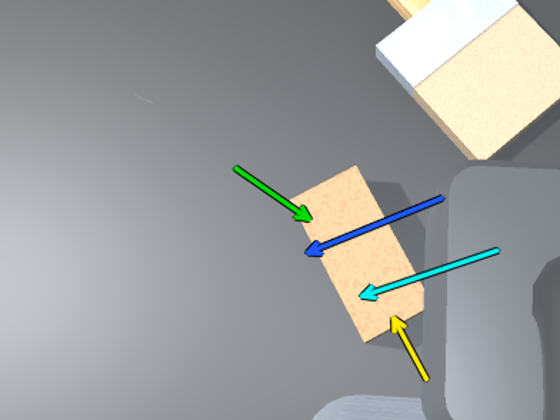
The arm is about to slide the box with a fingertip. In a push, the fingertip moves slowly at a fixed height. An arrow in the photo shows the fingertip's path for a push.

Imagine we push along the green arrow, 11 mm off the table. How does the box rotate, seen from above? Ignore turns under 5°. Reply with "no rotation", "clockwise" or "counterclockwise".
no rotation
